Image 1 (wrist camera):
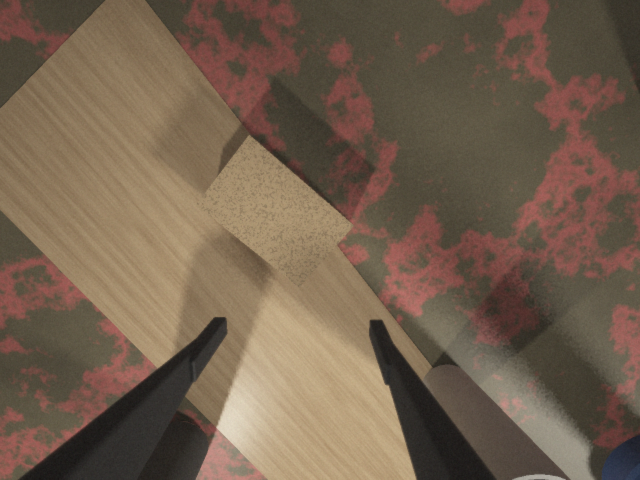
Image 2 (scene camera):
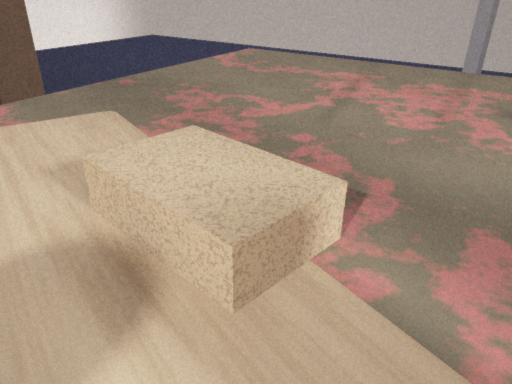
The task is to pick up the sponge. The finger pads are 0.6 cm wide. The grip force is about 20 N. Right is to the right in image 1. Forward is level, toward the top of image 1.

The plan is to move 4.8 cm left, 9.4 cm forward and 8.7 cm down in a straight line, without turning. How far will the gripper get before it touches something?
All the way
